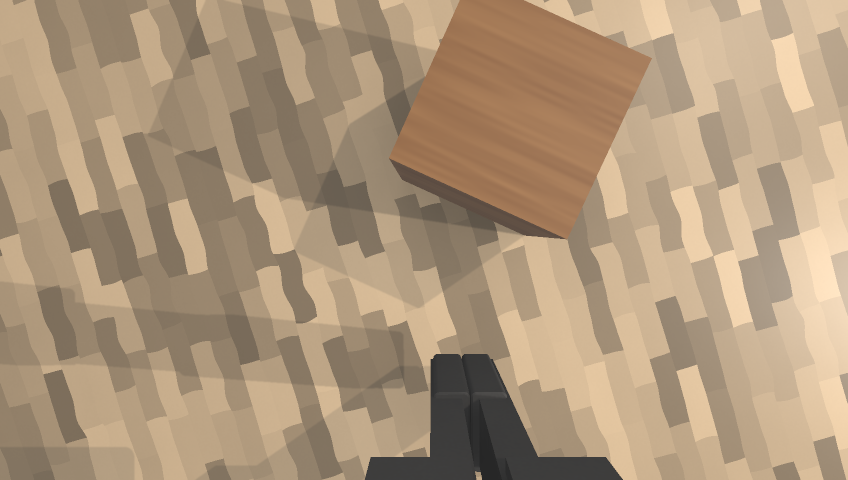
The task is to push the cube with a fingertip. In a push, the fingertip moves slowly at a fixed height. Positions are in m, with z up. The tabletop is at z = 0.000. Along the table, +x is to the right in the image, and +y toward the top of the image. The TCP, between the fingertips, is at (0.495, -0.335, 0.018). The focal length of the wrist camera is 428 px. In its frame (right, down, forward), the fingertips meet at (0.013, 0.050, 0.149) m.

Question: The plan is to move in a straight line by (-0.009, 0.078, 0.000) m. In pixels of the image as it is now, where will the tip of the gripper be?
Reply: (436, 160)

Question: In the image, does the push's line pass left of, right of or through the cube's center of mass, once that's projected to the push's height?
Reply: Left of it

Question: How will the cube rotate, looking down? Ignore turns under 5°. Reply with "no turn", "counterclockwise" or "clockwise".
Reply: clockwise

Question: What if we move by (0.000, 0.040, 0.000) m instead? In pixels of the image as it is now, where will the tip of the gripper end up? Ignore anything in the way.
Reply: (461, 269)

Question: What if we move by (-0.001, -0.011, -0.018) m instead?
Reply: (455, 395)

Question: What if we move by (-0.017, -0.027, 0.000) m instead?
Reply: (413, 458)
